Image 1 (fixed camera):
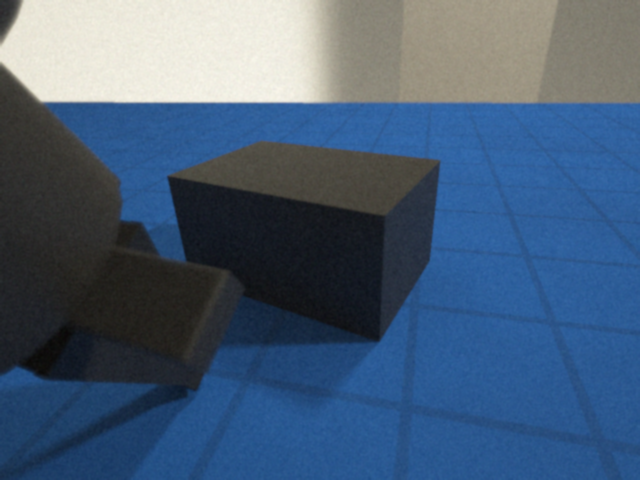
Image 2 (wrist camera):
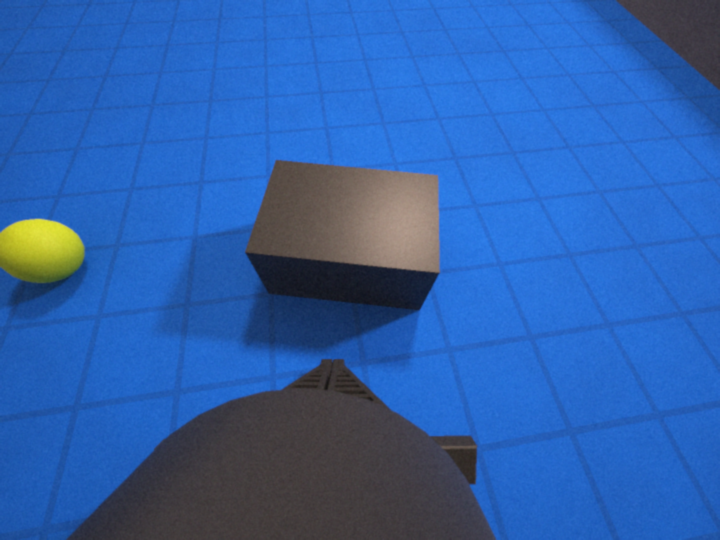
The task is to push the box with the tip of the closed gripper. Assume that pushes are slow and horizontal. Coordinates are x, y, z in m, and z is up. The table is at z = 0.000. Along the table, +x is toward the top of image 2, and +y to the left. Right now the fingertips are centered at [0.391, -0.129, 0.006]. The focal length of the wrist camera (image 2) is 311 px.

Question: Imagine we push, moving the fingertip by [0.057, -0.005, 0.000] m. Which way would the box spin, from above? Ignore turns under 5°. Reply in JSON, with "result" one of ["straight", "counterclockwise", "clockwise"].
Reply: {"result": "straight"}

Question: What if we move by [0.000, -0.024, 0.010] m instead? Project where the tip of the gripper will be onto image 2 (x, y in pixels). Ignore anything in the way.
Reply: [380, 368]

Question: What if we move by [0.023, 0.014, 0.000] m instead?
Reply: [308, 328]
